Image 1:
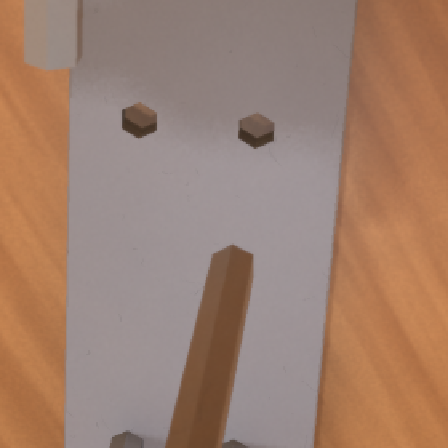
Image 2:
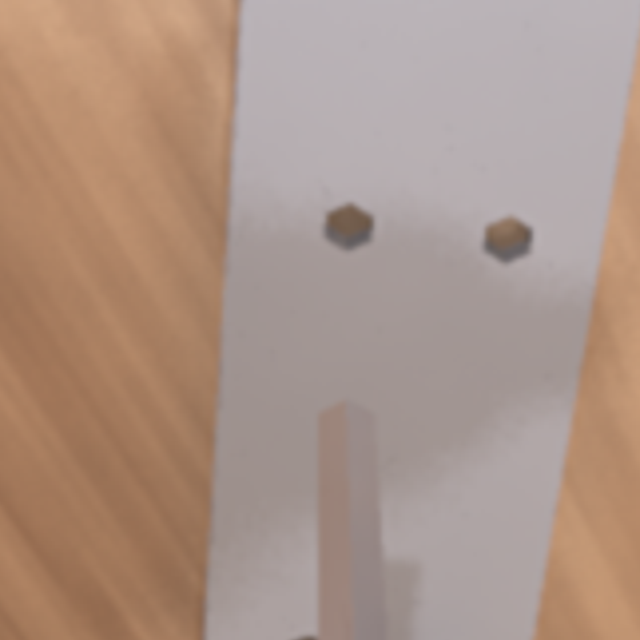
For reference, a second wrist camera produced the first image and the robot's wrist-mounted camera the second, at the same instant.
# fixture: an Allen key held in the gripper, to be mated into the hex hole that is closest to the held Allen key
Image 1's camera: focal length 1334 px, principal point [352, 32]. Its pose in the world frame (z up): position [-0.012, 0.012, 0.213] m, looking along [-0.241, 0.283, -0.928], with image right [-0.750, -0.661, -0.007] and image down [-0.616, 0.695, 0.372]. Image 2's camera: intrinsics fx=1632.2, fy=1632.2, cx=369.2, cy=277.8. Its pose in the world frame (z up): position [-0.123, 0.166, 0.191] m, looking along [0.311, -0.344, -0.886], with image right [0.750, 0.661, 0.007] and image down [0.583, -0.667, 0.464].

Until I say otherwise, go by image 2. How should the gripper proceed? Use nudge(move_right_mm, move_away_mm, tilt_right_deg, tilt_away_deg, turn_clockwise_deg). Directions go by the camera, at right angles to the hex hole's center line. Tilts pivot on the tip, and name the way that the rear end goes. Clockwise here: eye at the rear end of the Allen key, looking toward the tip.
nudge(0.0, -0.9, -1, -1, 5)
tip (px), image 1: [233, 263]
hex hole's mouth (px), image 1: [256, 130]
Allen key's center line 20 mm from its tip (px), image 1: [215, 346]
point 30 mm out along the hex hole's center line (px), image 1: [241, 218]
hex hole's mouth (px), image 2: [348, 227]
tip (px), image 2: [346, 424]
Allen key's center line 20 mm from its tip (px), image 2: [350, 546]
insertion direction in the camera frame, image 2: [-0.01, -0.46, 0.89]
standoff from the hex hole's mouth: 43.9 mm
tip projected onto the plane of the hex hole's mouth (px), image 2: [348, 233]
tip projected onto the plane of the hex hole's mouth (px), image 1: [256, 126]
